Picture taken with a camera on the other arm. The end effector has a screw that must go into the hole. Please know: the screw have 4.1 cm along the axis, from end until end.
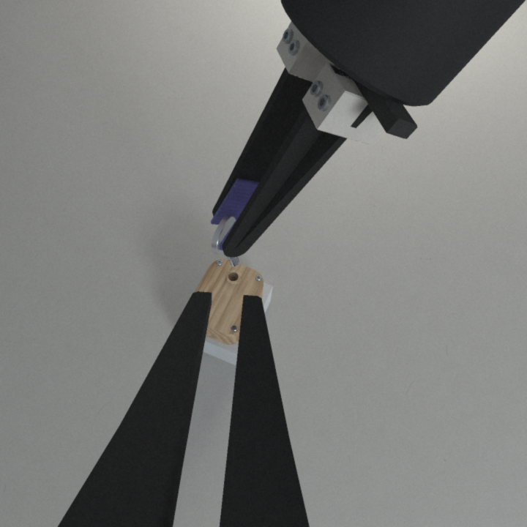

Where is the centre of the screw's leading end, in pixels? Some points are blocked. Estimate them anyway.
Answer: (234, 262)
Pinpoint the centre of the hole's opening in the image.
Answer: (233, 276)
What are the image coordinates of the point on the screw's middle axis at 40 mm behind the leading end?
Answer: (221, 227)
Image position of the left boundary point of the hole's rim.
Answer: (228, 276)
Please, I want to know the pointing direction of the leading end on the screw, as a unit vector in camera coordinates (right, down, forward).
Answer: [0.13, 0.49, 0.86]
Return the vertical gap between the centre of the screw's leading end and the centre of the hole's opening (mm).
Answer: 19.2 mm
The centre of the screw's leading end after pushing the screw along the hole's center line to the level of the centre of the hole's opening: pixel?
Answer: (235, 277)
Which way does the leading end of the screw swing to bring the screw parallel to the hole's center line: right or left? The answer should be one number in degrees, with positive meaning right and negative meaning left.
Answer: -11
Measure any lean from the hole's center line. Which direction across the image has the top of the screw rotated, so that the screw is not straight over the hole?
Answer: Left
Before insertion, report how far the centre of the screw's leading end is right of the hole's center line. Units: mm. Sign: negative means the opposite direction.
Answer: 1.1
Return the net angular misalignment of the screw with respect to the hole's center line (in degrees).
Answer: 11°
